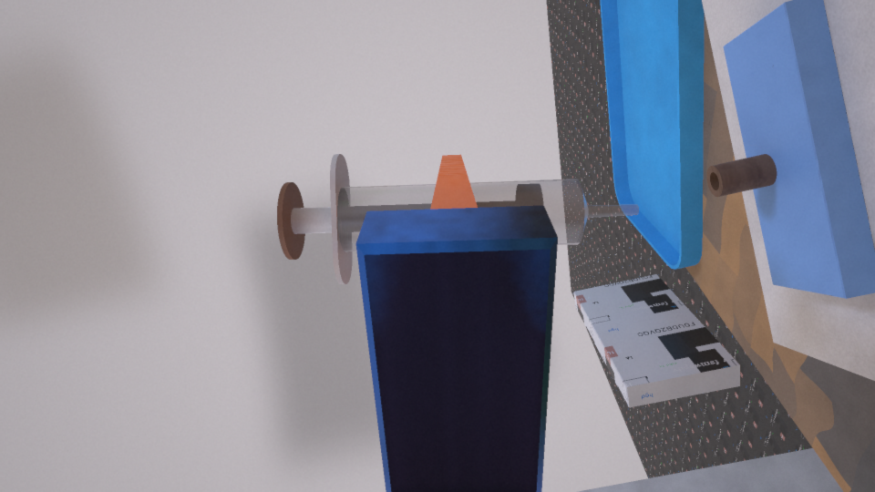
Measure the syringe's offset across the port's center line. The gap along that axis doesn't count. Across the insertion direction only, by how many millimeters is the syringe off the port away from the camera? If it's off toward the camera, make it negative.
-6.5 mm
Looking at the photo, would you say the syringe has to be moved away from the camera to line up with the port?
Yes
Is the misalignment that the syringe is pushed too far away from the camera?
No
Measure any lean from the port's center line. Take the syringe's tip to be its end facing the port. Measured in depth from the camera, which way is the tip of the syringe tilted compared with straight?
Away from the camera
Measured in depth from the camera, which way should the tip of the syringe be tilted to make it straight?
Toward the camera
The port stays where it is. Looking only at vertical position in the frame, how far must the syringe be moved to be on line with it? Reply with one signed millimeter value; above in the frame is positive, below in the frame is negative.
+3.3 mm
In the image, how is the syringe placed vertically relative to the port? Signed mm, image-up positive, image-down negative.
-3.3 mm
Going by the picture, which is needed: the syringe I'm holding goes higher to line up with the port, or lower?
higher
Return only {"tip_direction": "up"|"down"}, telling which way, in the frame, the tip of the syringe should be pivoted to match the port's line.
{"tip_direction": "up"}
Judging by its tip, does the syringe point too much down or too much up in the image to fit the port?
down
